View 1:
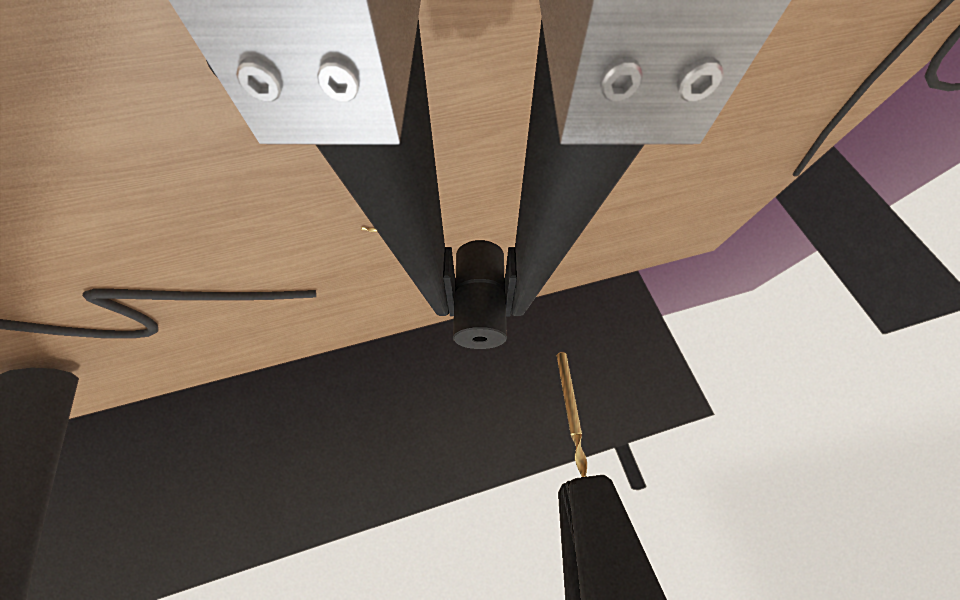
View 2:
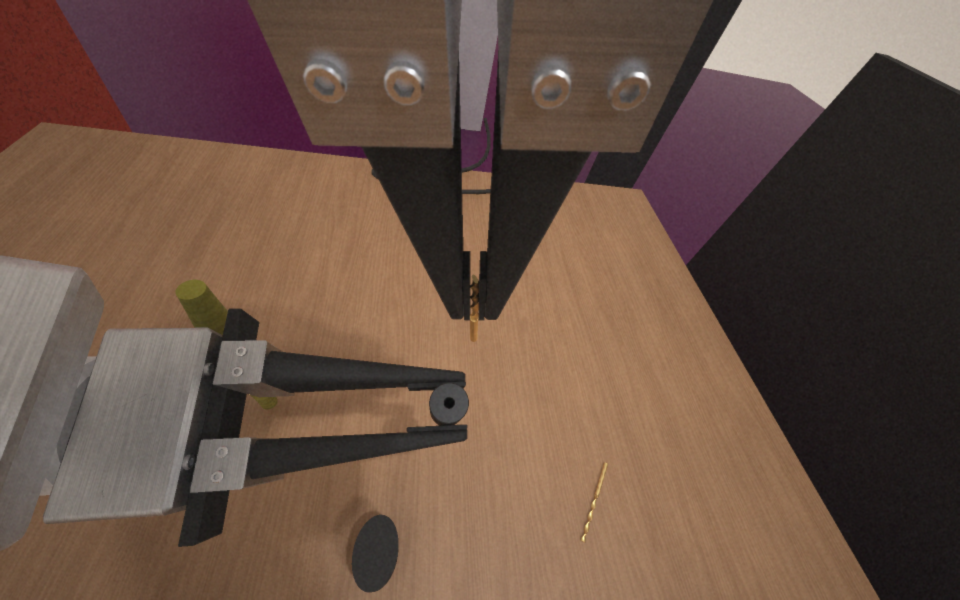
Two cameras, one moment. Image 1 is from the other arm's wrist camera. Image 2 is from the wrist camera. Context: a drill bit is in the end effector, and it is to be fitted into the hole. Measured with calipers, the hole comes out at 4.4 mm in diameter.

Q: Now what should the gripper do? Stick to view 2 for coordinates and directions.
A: Tilt the drill bit's tail end 5° right and 2° down in the image, pivoting on its leading end. Shift the drill bit 10.0 mm left and 27.6 mm down in the image. Then push it straight in.
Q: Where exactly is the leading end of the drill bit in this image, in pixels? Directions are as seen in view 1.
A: [561, 354]
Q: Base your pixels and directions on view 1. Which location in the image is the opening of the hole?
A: [480, 339]
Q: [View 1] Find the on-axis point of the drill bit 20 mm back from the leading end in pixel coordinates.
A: [572, 414]
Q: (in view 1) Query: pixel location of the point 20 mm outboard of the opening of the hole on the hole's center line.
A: [480, 406]
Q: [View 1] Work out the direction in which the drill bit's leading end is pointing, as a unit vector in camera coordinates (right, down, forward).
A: [-0.04, -0.83, 0.56]
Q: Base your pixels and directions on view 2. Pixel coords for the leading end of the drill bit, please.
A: [473, 338]
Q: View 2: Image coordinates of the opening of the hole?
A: [449, 402]
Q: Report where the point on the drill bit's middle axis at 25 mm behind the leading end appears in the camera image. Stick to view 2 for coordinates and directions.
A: [474, 318]
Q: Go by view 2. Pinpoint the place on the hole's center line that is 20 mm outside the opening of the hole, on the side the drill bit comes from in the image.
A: [451, 396]
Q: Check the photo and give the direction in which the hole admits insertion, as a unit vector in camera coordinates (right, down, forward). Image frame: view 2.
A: [-0.12, 0.37, 0.92]
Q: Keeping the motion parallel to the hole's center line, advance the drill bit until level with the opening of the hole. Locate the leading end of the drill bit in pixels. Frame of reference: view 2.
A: [473, 338]
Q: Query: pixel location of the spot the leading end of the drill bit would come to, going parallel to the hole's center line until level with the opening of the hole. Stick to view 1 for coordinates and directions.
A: [561, 352]
